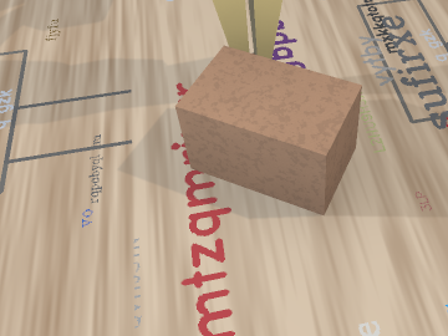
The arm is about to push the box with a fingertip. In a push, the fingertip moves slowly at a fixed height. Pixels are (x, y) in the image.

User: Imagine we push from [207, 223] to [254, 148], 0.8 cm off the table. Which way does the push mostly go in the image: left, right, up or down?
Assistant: up

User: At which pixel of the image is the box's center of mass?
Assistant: [272, 128]

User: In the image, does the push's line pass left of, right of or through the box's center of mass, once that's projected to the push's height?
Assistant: Left of it

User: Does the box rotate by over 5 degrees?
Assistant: Yes.
